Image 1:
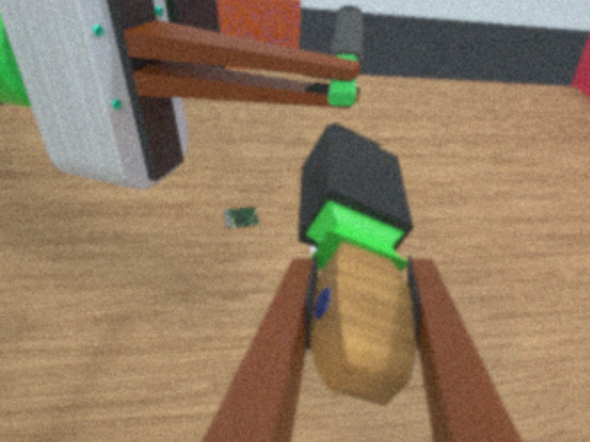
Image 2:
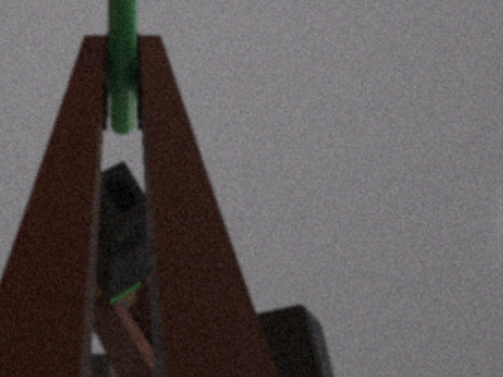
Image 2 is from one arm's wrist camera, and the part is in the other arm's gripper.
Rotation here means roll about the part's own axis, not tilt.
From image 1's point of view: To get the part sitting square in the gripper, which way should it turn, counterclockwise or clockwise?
counterclockwise
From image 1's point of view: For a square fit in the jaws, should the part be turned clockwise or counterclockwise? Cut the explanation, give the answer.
counterclockwise
